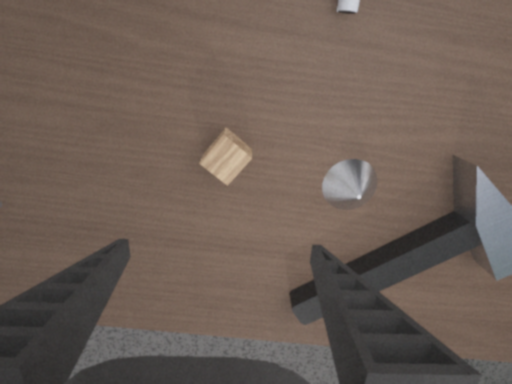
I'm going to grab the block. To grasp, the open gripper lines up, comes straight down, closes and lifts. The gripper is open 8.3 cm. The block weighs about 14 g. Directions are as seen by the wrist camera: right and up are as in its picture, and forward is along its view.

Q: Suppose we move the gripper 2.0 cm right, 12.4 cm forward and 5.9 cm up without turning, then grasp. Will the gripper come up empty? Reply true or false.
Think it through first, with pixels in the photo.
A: Open fingertips: [212, 153] and [308, 156]
Their height above the table: 0.4 cm
Way in: a finger hits the block at [204, 157].
Answer: true
